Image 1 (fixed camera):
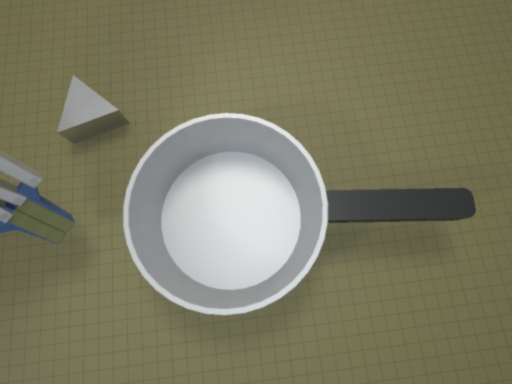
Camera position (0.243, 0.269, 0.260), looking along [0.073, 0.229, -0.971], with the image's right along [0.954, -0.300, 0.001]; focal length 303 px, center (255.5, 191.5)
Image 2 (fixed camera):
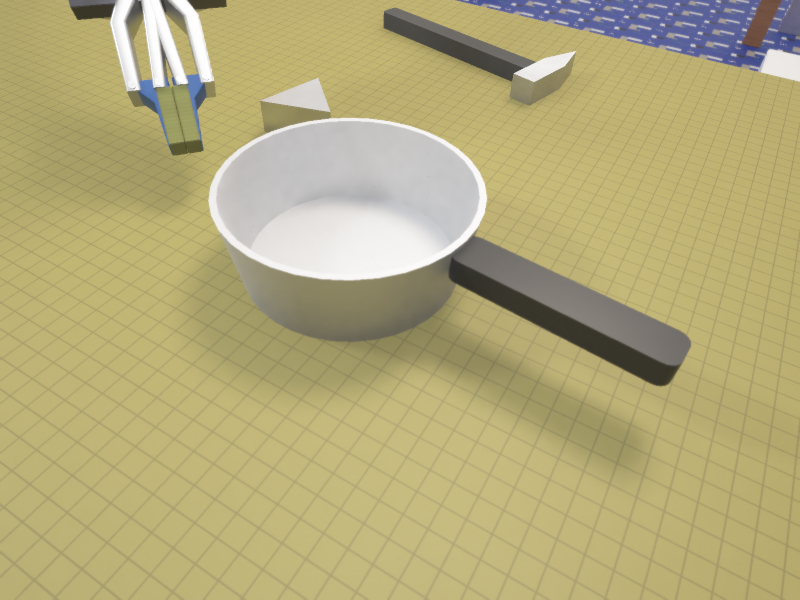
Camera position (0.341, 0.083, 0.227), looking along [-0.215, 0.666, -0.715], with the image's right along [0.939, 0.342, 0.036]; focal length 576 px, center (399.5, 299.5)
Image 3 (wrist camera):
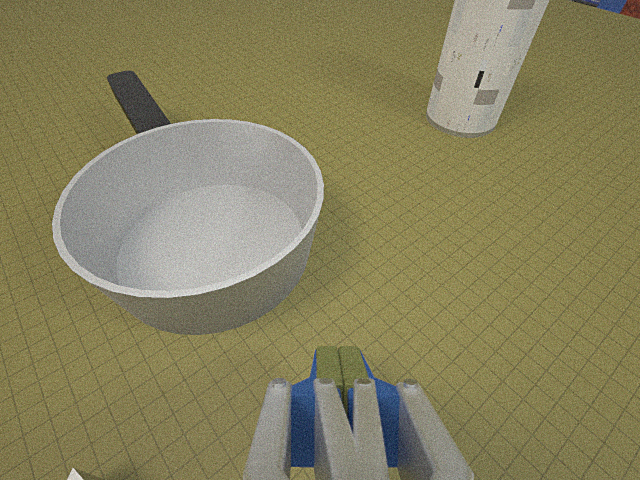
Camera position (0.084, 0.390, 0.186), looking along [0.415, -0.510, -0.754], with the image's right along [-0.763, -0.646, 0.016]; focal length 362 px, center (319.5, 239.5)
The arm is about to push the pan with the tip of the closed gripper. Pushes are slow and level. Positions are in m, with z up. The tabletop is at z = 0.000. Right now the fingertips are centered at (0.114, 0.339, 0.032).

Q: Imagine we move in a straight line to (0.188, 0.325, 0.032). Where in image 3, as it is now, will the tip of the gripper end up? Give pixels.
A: (244, 264)

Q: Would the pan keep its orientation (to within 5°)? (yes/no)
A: yes

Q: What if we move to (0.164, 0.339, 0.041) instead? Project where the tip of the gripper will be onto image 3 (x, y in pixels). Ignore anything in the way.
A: (254, 298)

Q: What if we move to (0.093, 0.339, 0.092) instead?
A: (408, 343)

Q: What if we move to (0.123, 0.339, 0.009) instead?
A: (319, 381)

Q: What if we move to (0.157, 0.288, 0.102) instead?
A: (340, 144)
